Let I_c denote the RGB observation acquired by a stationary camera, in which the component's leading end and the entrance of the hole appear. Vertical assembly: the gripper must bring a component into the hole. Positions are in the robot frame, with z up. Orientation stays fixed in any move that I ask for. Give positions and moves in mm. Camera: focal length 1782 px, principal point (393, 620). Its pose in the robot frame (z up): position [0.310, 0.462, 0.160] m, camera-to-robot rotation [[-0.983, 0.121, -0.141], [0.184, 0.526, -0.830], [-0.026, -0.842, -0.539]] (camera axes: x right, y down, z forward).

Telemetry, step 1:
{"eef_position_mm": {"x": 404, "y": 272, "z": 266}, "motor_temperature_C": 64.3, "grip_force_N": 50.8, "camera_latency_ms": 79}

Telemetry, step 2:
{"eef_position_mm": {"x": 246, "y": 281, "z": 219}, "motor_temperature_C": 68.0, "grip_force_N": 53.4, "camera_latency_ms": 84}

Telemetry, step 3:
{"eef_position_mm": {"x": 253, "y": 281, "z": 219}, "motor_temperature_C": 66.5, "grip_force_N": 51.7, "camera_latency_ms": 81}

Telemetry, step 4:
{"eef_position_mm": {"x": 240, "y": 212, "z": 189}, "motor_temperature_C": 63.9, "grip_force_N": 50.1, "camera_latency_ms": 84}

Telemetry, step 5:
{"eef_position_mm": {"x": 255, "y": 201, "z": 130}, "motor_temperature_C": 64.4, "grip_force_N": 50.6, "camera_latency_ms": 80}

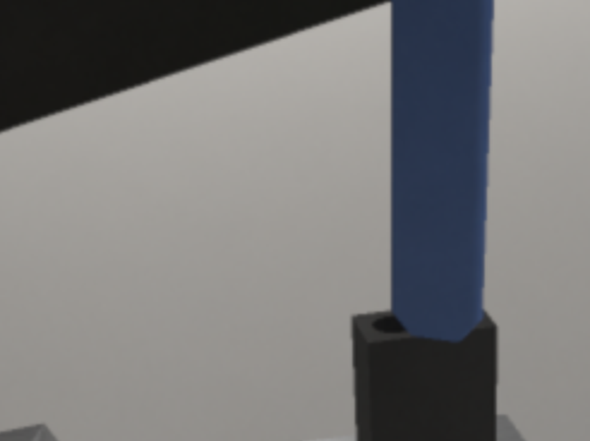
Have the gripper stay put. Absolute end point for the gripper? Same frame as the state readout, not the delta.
{"x": 255, "y": 201, "z": 130}
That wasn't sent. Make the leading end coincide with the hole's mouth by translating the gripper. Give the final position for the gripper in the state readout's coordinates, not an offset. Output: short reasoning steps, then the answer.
Now at {"x": 255, "y": 201, "z": 130}
Move by {"x": 0, "y": -9, "z": -1}
x: 255 + 0 = 255
y: 201 - 9 = 192
z: 130 - 1 = 129
So: {"x": 255, "y": 192, "z": 129}
